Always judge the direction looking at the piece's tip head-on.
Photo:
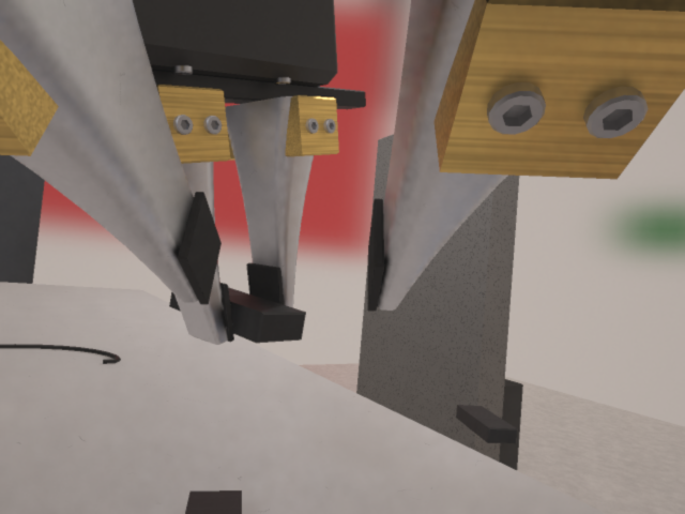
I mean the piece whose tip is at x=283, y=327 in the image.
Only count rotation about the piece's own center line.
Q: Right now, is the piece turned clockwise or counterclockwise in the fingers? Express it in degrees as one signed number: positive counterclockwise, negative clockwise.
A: -17
